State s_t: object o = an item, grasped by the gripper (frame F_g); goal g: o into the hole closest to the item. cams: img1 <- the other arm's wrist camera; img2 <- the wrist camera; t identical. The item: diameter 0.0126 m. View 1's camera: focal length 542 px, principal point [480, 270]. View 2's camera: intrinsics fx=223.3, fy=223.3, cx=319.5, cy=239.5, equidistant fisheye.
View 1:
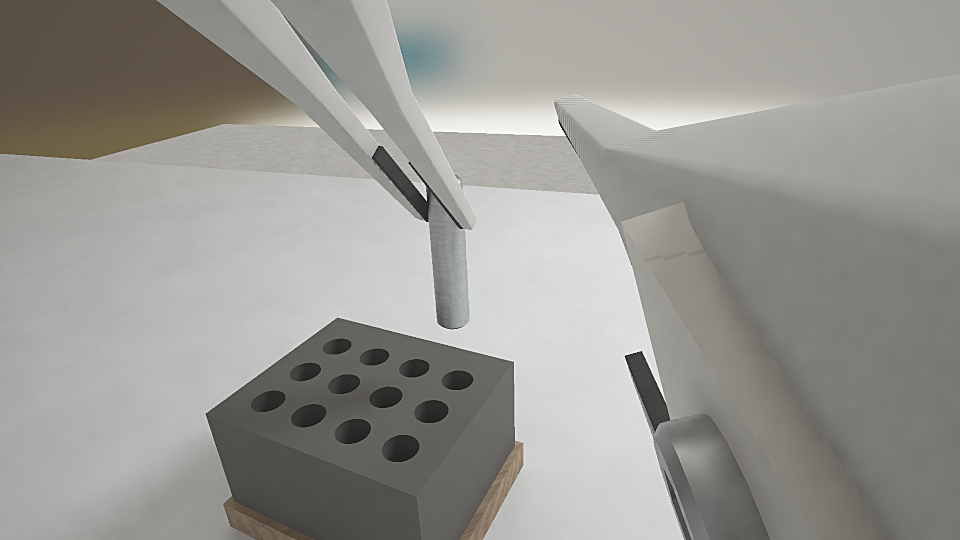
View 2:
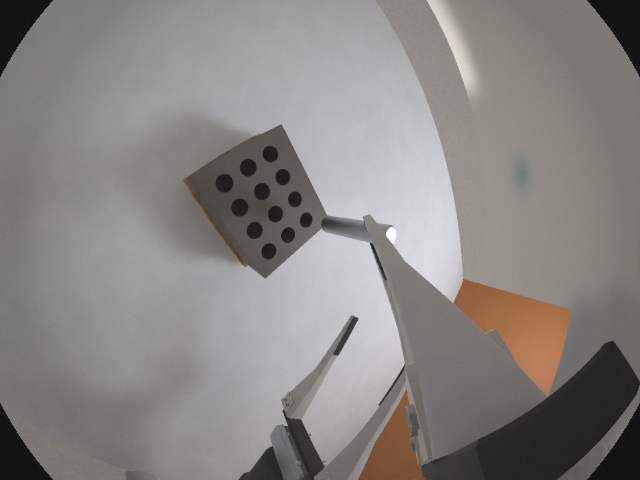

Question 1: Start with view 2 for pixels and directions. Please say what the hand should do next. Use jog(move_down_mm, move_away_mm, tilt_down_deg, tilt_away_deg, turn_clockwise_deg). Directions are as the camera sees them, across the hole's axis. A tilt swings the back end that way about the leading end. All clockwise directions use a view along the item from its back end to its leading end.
jog(0.0, 0.0, 0, 0, 0)
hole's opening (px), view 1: [457, 380]
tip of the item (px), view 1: [453, 322]
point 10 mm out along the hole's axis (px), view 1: [456, 359]
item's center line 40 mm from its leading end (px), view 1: [446, 224]
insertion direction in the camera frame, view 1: [0.04, 0.90, 0.43]
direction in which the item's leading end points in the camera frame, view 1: [0.04, 0.90, 0.43]
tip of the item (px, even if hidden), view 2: [327, 223]
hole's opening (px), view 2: [306, 220]
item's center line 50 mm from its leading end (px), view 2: [381, 234]
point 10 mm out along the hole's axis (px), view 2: [313, 221]
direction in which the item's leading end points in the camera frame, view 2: [-0.61, -0.17, 0.77]
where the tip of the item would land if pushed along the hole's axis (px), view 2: [306, 220]
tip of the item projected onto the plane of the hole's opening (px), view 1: [457, 380]
